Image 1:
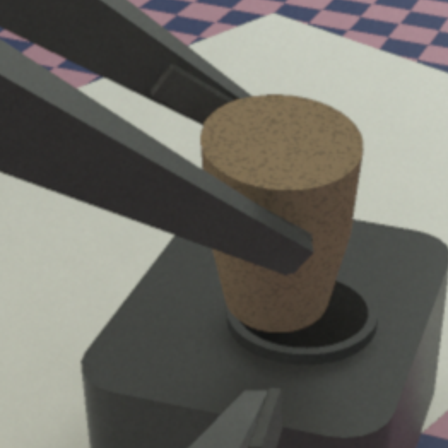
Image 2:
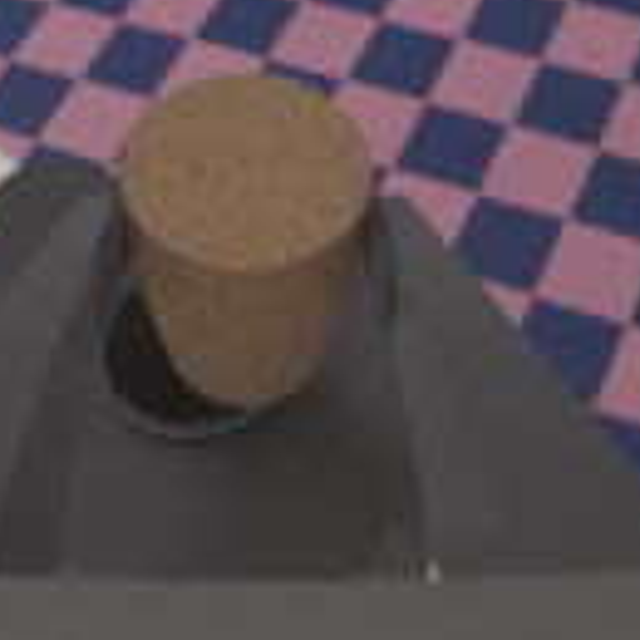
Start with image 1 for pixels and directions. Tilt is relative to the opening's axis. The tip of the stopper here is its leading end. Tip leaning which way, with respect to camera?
Away from the camera.

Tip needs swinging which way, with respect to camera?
Toward the camera.

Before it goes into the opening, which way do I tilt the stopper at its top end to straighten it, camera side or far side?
Far side

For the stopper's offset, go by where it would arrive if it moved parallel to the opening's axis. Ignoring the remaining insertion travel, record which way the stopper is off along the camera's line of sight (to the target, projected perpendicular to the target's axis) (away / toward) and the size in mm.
Toward, 9.8 mm

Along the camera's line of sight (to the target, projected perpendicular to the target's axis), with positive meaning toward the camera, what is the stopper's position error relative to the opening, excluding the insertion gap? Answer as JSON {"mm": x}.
{"mm": 9.8}

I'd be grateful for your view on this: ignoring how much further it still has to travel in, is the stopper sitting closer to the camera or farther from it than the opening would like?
closer

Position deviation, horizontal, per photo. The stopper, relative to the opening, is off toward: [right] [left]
Left
